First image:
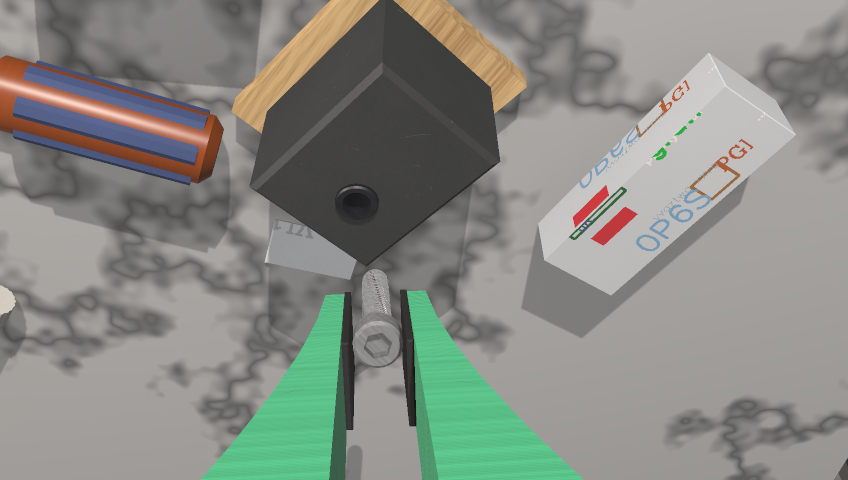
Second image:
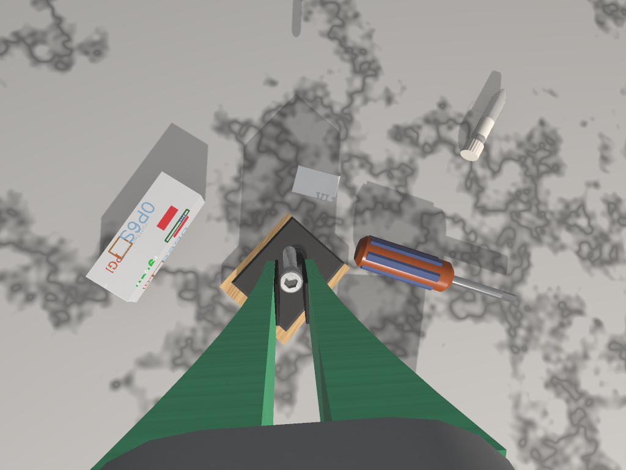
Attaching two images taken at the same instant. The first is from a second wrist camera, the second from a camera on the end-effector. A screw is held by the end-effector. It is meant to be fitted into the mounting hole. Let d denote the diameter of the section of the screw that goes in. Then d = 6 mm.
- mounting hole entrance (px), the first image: [356, 204]
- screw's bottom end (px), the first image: [375, 281]
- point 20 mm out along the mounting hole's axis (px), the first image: [352, 258]
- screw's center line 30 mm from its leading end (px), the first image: [377, 330]
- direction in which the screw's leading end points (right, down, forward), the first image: [-0.07, -0.27, 0.96]
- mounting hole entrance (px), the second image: [296, 258]
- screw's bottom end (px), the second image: [289, 251]
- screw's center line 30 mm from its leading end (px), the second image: [290, 275]
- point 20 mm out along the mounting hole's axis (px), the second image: [299, 253]
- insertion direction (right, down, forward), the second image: [-0.11, 0.17, 0.98]
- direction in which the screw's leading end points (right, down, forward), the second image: [-0.07, -0.27, 0.96]
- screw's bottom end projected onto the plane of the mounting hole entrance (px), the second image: [286, 258]
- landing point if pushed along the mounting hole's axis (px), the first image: [378, 204]
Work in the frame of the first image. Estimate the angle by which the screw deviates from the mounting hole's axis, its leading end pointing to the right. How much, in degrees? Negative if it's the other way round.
-1
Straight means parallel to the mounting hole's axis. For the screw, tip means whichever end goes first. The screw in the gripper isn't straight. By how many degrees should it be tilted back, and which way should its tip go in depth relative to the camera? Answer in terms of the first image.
26°, tip toward the camera
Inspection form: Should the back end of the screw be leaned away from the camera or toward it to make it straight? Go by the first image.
The back end should be leaned 26° away from the camera.
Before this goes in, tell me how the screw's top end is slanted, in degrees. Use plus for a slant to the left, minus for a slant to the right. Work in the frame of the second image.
+2°
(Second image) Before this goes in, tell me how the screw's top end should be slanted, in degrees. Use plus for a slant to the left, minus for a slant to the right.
-2°
